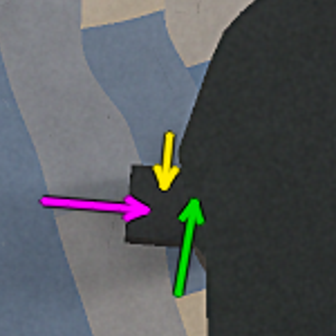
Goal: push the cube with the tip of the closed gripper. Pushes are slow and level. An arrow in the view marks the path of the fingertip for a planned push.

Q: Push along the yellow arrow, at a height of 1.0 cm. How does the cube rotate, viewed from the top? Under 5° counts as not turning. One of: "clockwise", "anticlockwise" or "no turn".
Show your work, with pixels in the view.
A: The push goes from (169, 135) to (164, 186).
In the view, it goes mostly down.
The center of mass is at (162, 208).
The push's line passes through the center of mass.
Pushing down, through the center of mass, slides it with almost no turn.
Answer: no turn
